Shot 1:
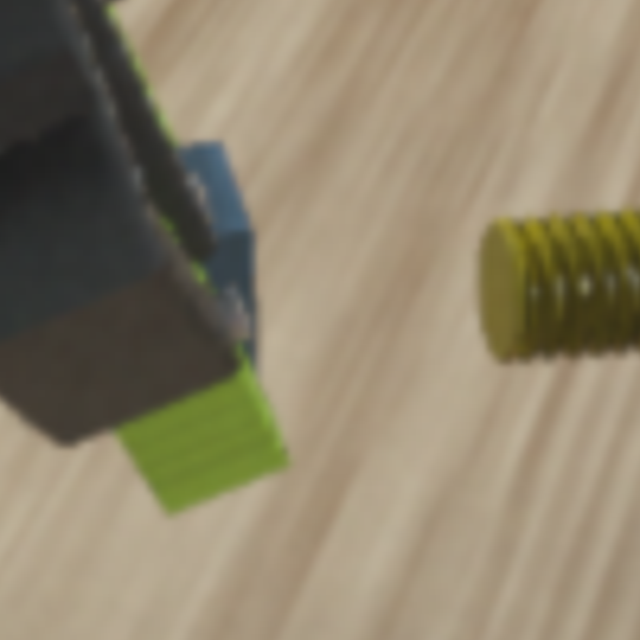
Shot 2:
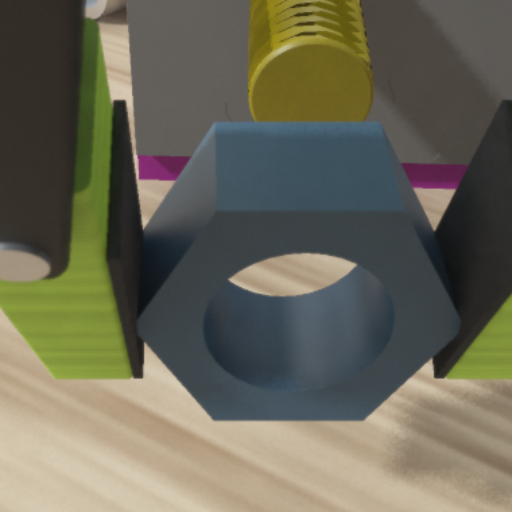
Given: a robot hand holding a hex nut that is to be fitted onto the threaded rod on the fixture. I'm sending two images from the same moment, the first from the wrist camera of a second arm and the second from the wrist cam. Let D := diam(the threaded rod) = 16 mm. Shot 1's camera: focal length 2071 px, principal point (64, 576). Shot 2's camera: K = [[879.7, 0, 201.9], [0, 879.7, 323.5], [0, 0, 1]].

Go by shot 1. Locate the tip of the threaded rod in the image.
(495, 292)
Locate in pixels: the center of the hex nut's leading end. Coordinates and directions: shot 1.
(229, 283)
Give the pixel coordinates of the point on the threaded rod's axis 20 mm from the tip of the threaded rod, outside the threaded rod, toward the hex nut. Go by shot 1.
(306, 307)
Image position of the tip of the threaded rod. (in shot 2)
(311, 99)
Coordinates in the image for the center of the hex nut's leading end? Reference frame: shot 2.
(287, 233)
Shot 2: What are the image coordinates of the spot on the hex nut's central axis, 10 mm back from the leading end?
(295, 300)
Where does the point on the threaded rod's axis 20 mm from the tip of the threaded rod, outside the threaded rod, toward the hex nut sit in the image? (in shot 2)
(317, 197)
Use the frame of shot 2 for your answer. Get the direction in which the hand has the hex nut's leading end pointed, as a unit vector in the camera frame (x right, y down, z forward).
[0.00, -0.69, 0.72]
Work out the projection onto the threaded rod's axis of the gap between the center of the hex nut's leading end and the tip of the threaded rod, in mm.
27.6 mm
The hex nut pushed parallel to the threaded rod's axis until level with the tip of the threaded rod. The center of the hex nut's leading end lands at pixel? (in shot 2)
(284, 90)
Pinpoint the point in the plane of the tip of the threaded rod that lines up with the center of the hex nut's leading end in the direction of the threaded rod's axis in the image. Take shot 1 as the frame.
(488, 263)
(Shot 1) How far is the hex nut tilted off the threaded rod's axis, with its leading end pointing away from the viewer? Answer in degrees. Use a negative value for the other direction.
3
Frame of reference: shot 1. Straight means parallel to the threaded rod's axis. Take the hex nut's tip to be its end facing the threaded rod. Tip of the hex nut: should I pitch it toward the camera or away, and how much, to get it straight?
Toward, 3°
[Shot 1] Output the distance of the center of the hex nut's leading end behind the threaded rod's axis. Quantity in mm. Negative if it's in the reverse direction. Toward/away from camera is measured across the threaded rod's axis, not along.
1.8
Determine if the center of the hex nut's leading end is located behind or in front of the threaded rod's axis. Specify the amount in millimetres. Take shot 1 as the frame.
behind, 1.8 mm
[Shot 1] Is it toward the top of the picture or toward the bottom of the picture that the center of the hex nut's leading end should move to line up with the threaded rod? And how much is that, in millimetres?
down, 3.1 mm
